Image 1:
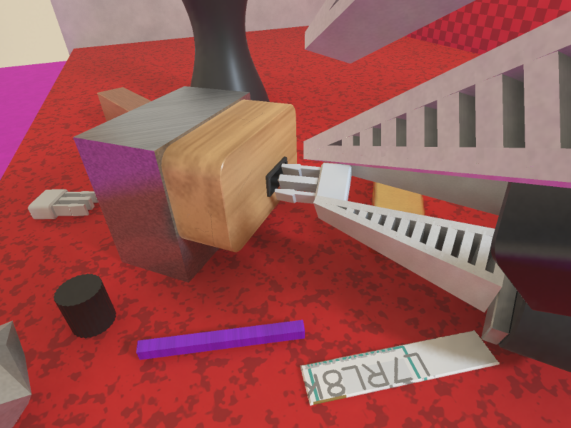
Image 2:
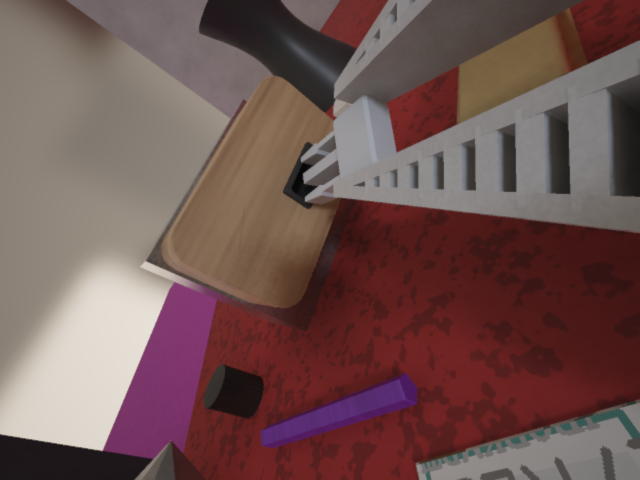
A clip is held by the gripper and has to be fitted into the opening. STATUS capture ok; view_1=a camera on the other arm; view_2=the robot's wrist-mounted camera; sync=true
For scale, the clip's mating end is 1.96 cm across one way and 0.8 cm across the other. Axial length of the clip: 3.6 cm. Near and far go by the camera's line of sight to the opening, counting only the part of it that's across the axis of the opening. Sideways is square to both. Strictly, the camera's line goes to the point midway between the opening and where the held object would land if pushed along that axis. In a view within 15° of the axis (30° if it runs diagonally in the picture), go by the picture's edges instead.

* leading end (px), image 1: [279, 181]
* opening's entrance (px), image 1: [279, 176]
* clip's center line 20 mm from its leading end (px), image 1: [317, 185]
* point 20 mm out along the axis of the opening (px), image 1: [315, 182]
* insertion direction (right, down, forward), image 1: [-0.92, -0.20, 0.34]
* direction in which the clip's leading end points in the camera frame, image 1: [-0.97, -0.12, 0.23]
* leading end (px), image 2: [311, 181]
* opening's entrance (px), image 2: [309, 174]
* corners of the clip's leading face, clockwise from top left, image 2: [300, 157], [317, 161], [322, 204], [305, 201]
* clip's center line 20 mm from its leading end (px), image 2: [346, 156]
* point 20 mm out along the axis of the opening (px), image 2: [341, 155]
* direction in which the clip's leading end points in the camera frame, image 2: [-0.58, 0.25, 0.77]
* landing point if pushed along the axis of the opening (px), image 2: [309, 182]
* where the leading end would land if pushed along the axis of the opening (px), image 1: [276, 181]

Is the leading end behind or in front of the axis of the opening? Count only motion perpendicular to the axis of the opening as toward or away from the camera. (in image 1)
in front

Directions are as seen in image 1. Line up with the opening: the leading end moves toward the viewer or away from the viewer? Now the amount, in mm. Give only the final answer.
1.7 mm away

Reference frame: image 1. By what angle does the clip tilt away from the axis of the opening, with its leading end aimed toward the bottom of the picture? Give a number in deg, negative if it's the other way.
+4

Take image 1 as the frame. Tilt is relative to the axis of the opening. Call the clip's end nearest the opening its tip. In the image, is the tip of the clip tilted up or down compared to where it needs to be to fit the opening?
down

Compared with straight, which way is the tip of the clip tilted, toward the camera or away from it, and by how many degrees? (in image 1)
Toward the camera, 7°

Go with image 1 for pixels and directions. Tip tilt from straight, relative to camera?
7° toward the camera.

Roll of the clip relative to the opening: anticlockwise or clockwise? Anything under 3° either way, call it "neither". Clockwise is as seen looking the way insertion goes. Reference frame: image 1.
anticlockwise
